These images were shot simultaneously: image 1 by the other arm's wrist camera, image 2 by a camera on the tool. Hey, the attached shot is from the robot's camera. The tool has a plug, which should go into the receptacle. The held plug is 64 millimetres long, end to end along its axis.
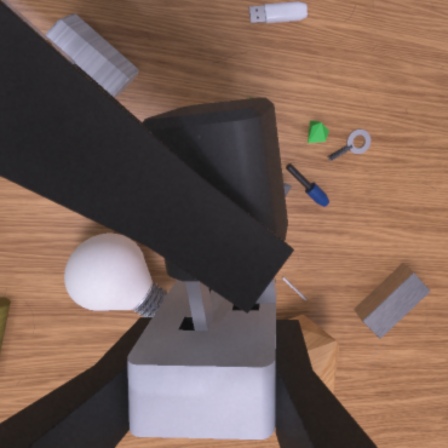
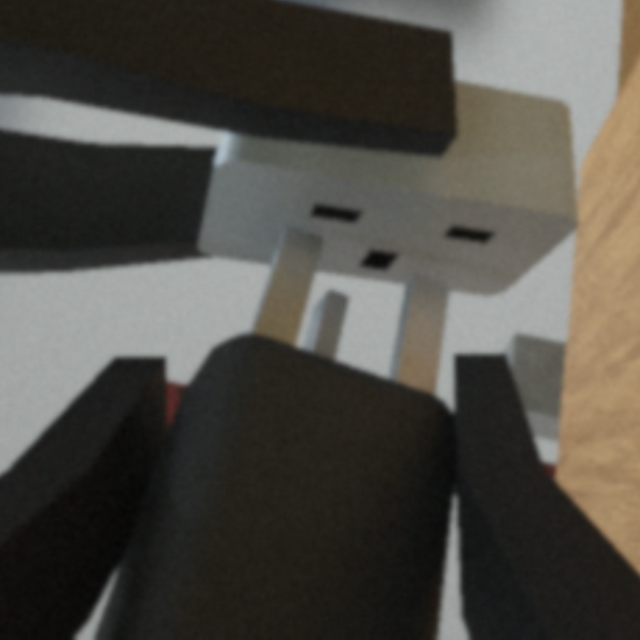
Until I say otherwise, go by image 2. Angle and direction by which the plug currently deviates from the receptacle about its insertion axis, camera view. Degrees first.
7° clockwise
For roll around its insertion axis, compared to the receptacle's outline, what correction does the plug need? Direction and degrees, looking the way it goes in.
Counterclockwise 7°
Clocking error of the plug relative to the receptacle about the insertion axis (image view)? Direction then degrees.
CW 7 deg
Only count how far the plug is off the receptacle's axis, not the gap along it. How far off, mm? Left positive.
7 mm
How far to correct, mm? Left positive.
-7 mm
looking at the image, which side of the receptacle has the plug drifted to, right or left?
left
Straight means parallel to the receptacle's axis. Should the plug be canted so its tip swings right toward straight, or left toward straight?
Left
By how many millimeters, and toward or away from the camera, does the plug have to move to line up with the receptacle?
6 mm toward the camera.
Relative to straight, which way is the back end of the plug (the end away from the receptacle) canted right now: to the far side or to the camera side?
Camera side
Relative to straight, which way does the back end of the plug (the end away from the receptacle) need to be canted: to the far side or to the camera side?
Far side
